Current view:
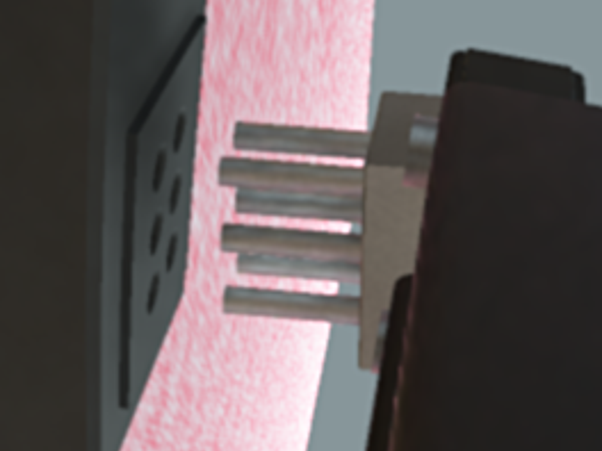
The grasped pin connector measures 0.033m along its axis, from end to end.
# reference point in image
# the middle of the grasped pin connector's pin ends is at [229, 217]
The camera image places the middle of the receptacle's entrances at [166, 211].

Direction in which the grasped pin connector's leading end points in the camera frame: [-1.00, -0.08, -0.02]
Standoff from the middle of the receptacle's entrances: 6.9 mm
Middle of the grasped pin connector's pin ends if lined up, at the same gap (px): [227, 223]
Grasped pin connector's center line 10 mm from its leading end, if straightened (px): [319, 235]
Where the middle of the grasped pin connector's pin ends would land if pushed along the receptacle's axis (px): [169, 206]
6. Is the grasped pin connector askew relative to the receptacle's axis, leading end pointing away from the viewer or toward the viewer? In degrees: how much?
2° away
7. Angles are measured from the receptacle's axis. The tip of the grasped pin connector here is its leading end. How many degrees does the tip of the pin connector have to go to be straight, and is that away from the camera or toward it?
2°, toward the camera
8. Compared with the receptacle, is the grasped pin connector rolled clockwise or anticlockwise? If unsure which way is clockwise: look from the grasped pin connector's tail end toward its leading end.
Clockwise
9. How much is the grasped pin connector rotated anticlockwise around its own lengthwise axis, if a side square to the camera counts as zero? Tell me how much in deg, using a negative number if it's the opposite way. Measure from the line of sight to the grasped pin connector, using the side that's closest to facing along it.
32
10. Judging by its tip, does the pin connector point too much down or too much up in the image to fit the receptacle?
down
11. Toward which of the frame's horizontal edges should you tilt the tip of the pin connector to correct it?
Toward the top edge
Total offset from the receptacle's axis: 1.2 mm
